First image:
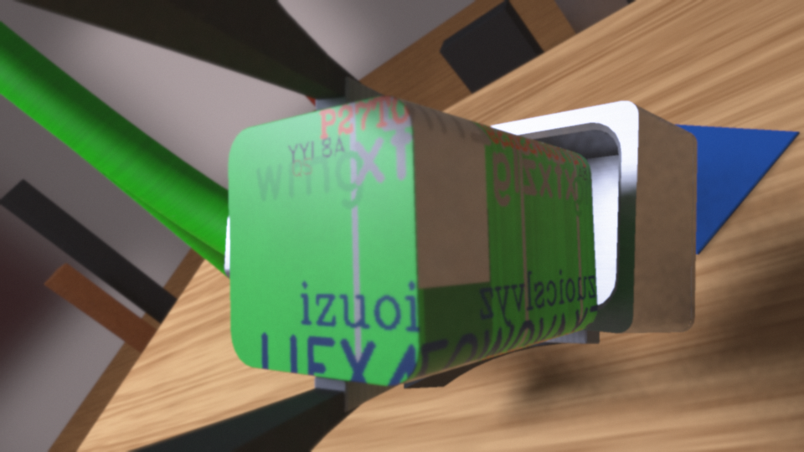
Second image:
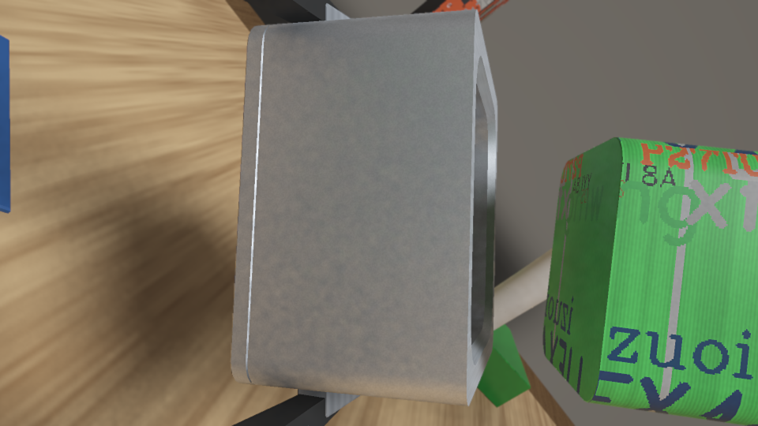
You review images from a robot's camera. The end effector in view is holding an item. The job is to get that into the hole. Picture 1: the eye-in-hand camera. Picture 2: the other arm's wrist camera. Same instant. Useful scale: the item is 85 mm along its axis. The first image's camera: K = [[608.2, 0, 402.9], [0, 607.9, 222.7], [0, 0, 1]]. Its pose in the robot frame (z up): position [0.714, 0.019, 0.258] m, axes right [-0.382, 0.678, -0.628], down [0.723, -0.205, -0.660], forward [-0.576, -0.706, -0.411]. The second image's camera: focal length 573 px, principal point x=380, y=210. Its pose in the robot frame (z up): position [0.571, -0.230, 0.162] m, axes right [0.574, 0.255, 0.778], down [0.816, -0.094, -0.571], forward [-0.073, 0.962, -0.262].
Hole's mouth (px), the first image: x=535, y=218
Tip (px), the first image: x=511, y=243
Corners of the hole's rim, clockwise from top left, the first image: x=475, y=146, x=616, y=124, x=611, y=309, x=467, y=298
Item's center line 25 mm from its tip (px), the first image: x=469, y=243
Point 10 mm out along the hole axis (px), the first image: x=517, y=215
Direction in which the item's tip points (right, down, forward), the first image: [0.61, 0.03, 0.79]
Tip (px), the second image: x=574, y=262
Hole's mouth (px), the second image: x=486, y=215
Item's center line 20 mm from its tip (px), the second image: x=664, y=273
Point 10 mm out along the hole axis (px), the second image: x=531, y=216
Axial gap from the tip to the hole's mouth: 19.8 mm
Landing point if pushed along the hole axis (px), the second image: x=487, y=259
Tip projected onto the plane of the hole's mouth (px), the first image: x=548, y=248
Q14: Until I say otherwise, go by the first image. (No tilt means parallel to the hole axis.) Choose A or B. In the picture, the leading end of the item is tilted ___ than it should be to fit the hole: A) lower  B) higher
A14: B
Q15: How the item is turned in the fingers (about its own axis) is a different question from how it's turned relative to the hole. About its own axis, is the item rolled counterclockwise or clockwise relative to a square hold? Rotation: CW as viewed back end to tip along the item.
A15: Counterclockwise
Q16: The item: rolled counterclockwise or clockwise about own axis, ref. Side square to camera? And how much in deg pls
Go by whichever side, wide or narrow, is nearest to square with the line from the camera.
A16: 2° counterclockwise
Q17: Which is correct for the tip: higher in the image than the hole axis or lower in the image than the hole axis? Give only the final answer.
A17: Lower
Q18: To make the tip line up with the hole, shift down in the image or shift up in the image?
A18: Up
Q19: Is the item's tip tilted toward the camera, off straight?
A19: No.
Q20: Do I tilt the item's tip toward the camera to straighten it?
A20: Yes.
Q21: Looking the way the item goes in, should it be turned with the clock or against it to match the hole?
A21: With it
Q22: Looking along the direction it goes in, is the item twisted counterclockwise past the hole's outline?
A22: Yes.
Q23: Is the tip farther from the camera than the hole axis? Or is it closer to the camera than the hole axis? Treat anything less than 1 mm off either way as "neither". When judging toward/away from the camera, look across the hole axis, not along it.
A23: Closer
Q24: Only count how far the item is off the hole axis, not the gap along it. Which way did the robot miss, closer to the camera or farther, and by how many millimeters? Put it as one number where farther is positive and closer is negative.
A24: -7.2 mm
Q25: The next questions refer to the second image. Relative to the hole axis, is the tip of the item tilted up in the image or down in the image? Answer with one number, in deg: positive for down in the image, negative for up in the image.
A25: -6
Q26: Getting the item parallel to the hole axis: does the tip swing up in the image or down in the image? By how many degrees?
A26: 6° down
